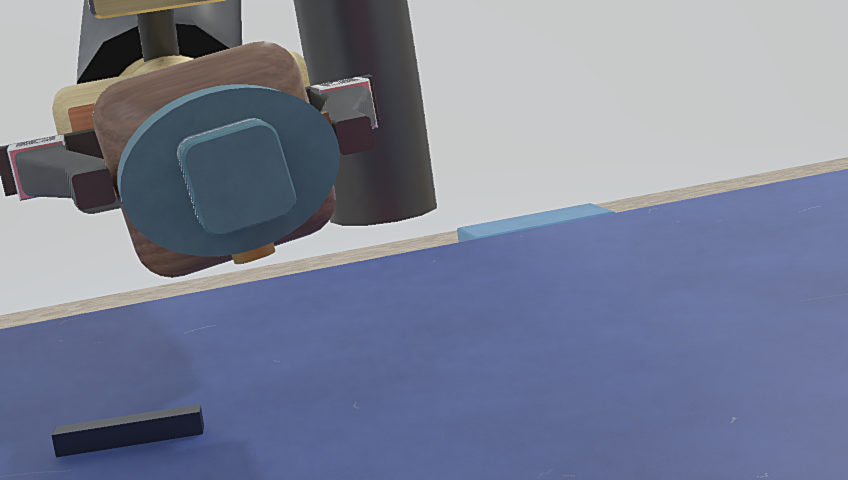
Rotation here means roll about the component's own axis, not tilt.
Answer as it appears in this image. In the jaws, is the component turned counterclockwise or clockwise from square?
Counterclockwise

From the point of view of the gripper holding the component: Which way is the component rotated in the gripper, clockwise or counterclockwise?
Clockwise

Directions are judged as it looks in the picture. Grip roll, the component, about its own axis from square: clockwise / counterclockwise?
Counterclockwise
